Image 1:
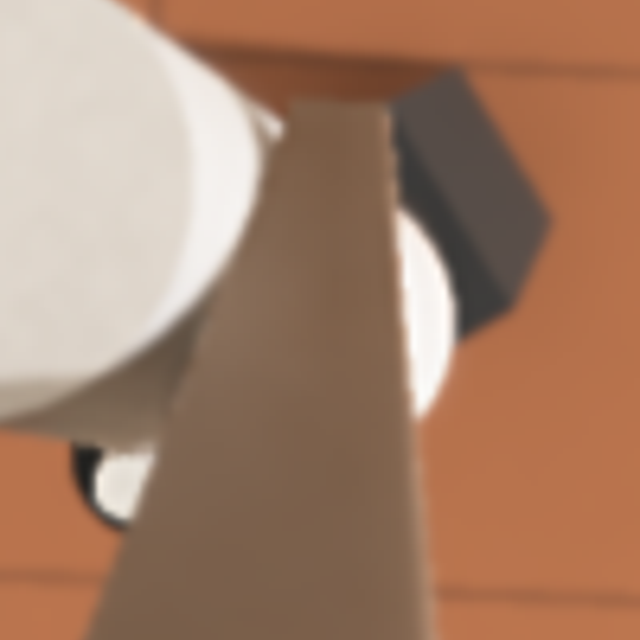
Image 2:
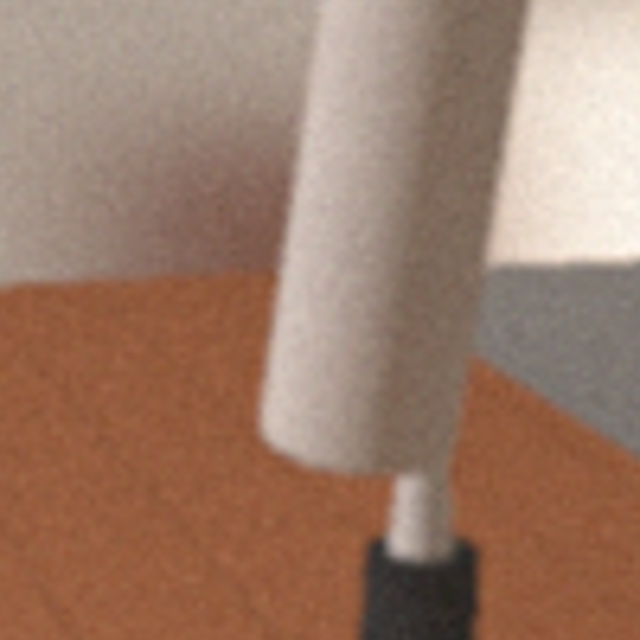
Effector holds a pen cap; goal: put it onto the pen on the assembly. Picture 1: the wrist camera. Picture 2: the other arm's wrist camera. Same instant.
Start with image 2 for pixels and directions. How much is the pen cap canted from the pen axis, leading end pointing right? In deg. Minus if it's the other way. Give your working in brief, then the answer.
Leading end at (357, 437)
20 mm back along its center line: (404, 143)
If it were straight, that would be at (365, 130)
The difference has a component of 39.4 px right
At about 16.13 px/mm, that's 39.4 / 16.13 = 2.4 mm
Its back end leans asin(2.4 / 20) = 7° that way, so its leading end points left
Answer: -7

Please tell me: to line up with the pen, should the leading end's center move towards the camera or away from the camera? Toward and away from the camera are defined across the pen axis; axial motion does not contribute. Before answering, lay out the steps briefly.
Image 2: leading end at (357, 437), pen at (425, 419)
Image 1: leading end at (303, 325), pen at (125, 486)
Let g be the gap along the axis, d the offset away from image 2's camera, and s the offset to the right in image 2
s ≈ -4.4 mm
In image 2 it looks -1.3 mm out along the axis: 0.97 g + 0.26 d = -1.3
In image 1 it looks -9.8 mm out along the axis: 0.21 g + 0.9 d + 0.39 s = -9.8
Solving: g = 1.1 mm, d = -9.2 mm
Answer: Away

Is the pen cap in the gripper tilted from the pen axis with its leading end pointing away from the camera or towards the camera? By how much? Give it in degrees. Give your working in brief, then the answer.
If it were straight, the pen cap would be seen about 74° from end-on
It's seen about 67° from end-on
Its back end leans 74 - 67 = 7° towards the camera, so its leading end points away from the camera
Answer: 7° away

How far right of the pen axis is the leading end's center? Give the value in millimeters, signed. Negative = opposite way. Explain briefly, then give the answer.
Leading end at (357, 437), pen at (425, 419)
Gap along the axis ≈ 1.2 mm
Pushed straight on, it lands at (357, 456)
Its miss has a component of 67.0 px left
Scale that way ≈ 15.14 px/mm
Offset = 67.0 / 15.14 = 4.4 mm
Answer: -4.4
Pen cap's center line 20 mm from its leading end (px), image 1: (210, 287)
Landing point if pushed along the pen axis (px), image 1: (306, 322)

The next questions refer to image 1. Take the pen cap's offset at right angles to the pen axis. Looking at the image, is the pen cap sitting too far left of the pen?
No
